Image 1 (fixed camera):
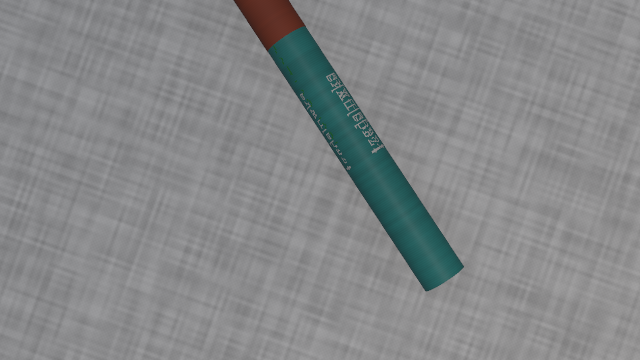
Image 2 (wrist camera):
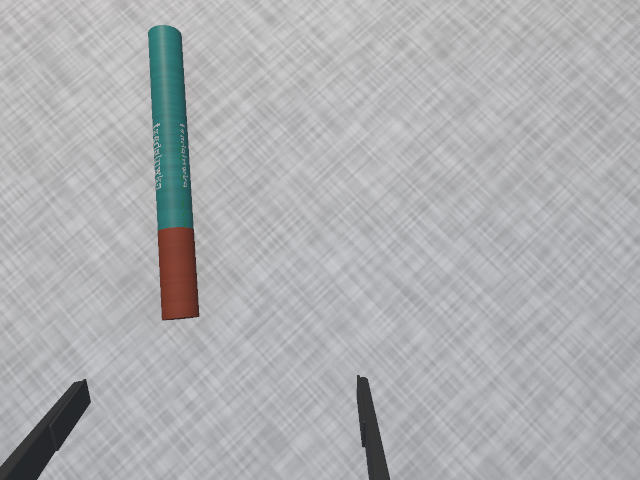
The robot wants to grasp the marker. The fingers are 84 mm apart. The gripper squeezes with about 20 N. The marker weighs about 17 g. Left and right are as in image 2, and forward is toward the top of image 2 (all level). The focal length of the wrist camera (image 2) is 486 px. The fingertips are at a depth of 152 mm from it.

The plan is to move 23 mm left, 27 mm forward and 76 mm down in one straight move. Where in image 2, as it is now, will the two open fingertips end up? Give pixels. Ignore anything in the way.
[121, 311] and [297, 308]

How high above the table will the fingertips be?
-6 mm

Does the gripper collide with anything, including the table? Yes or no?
Yes

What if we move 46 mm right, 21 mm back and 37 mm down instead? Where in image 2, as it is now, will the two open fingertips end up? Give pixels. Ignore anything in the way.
[252, 436] and [473, 433]
